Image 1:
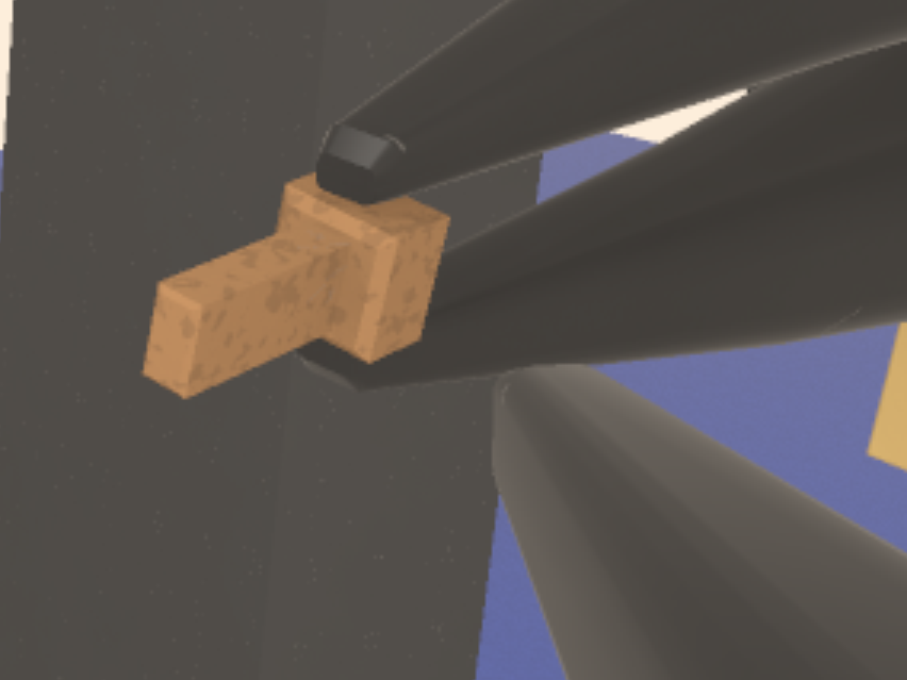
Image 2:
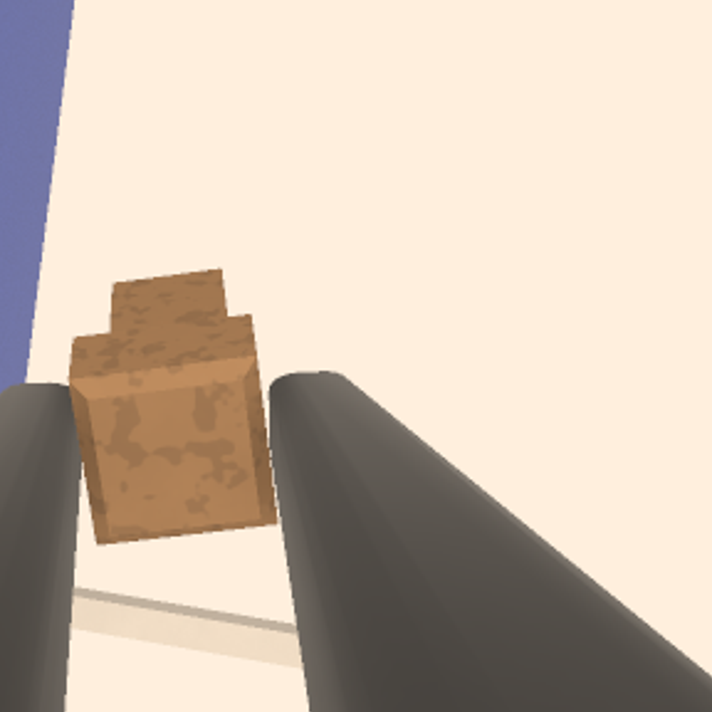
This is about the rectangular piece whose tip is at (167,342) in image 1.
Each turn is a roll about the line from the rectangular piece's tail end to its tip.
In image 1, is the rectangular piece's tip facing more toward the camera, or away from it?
Toward
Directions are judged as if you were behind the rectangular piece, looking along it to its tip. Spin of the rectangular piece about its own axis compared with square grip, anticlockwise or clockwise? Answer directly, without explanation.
Anticlockwise
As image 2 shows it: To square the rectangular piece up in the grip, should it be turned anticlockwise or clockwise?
Clockwise
